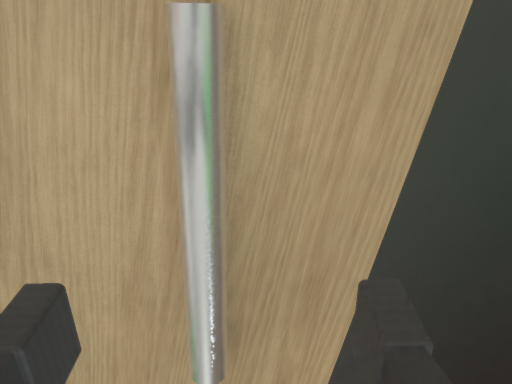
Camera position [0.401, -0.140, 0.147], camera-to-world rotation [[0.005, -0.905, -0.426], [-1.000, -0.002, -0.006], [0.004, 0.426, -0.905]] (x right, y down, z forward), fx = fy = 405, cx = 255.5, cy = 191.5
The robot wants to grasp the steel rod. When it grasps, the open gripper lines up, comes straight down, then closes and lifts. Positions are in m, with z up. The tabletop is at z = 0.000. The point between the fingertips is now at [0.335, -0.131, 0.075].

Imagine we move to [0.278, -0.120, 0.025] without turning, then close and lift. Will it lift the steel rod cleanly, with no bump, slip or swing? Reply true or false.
false

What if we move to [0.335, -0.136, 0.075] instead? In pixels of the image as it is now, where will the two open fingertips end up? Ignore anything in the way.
[93, 318] and [372, 315]
